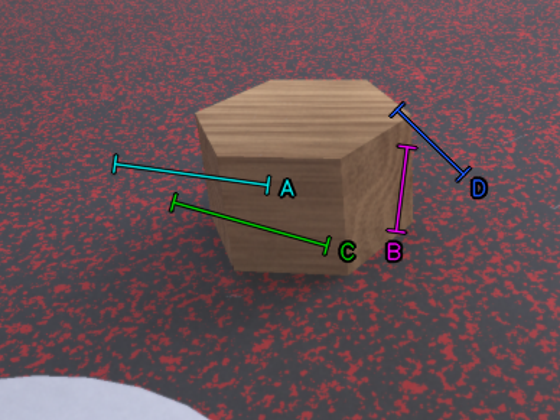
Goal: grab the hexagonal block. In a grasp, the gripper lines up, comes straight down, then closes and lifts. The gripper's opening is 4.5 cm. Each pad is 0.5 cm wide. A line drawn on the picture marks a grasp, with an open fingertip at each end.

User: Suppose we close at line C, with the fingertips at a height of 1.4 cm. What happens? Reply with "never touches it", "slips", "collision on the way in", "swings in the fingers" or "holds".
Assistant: slips
